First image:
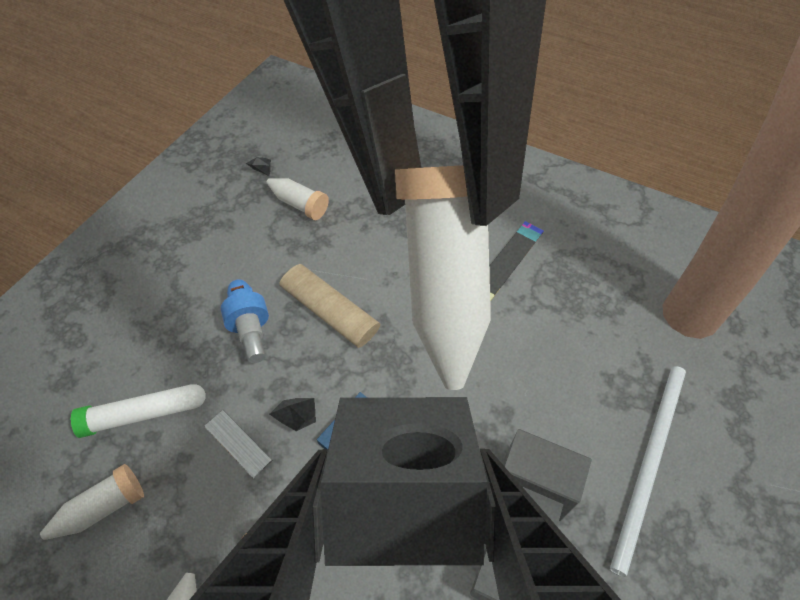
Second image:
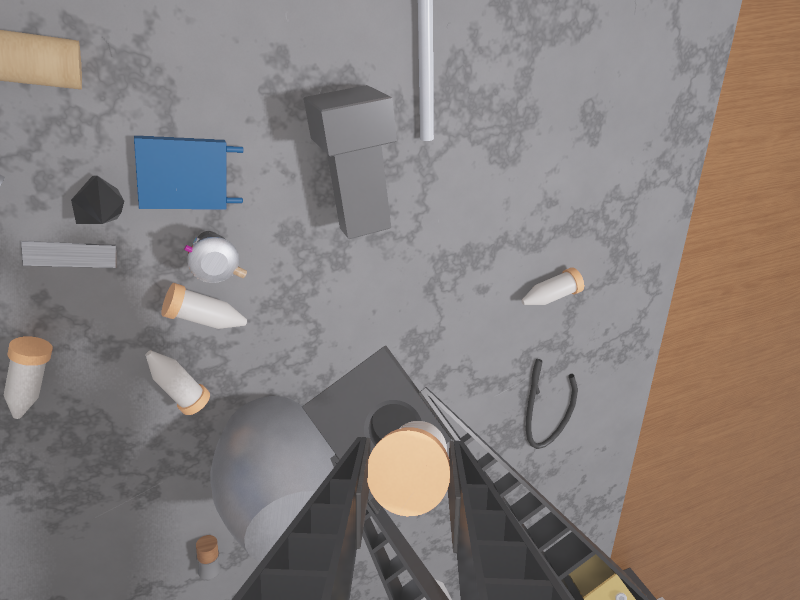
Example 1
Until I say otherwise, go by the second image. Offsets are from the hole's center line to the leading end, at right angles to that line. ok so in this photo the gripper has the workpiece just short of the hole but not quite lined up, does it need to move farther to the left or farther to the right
farther to the left

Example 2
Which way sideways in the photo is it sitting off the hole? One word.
right

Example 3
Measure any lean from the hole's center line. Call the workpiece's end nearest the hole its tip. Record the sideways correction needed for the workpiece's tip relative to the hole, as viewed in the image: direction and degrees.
Left, 5.0°

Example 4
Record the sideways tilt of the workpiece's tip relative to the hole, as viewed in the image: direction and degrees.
Right, 5.0°

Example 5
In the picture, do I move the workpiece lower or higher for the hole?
Move it higher in the picture.

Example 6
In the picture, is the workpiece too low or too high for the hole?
It's too low in the picture.
